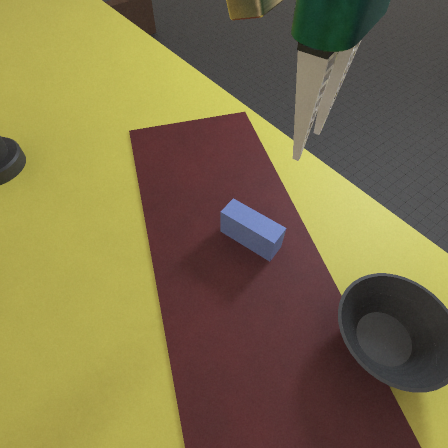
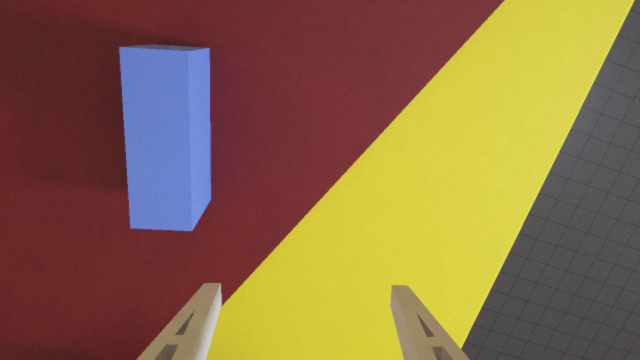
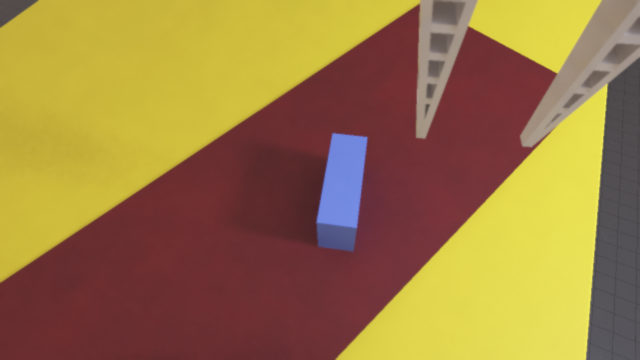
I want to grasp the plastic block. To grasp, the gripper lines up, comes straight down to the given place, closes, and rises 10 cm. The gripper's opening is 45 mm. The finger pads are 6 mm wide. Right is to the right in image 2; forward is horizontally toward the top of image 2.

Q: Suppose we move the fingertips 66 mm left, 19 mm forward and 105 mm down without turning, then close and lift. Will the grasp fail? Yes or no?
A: No

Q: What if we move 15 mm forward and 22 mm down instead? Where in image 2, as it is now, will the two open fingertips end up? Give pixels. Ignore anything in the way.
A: (231, 211) and (381, 213)

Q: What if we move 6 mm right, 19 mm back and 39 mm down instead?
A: (260, 284) and (387, 286)

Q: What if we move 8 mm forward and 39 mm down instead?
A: (240, 212) and (373, 214)

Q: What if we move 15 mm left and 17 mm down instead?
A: (180, 264) and (331, 266)

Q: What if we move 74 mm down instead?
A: (252, 200) and (361, 201)
